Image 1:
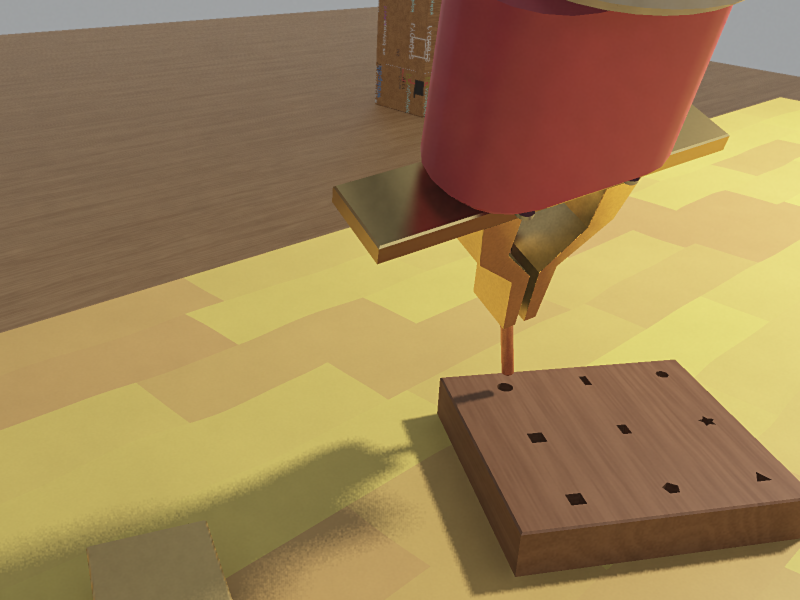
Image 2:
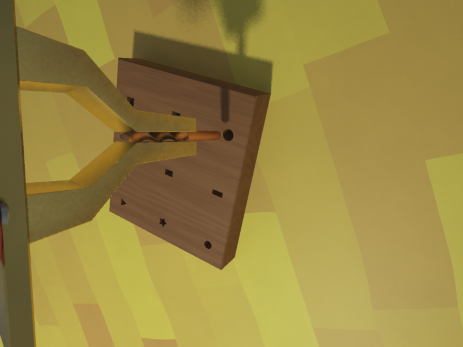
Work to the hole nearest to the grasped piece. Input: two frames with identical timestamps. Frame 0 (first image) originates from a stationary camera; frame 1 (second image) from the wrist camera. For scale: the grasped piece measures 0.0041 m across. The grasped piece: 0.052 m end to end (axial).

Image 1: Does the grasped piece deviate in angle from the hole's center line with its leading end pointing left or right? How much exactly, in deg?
7 deg right
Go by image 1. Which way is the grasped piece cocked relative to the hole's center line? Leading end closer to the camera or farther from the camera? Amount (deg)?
5 deg farther
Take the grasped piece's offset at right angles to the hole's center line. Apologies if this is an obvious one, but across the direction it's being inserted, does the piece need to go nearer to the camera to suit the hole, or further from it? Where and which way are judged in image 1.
further
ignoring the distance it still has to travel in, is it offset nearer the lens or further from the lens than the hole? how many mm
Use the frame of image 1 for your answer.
nearer the lens, 1.6 mm
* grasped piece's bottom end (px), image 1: (507, 372)
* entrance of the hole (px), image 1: (505, 387)
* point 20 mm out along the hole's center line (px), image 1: (511, 334)
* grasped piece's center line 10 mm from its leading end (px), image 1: (507, 347)
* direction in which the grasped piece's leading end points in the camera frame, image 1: [0.08, 0.86, 0.50]
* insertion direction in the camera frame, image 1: [-0.05, 0.90, 0.44]
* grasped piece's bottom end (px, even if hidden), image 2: (217, 135)
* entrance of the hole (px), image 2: (228, 135)
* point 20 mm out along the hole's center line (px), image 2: (202, 143)
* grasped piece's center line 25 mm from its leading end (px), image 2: (181, 136)
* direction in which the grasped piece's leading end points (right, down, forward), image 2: [0.49, -0.09, 0.87]
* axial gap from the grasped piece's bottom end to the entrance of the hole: 6.5 mm
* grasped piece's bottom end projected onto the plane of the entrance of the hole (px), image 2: (225, 133)
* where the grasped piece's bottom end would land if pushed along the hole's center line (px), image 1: (505, 389)
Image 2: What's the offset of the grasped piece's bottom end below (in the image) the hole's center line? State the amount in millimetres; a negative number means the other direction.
-1.1
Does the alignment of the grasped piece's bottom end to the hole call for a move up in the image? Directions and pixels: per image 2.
no
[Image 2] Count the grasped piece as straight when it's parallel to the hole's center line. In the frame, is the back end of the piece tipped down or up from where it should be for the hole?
up
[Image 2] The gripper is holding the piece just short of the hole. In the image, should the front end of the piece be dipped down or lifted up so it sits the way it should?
up
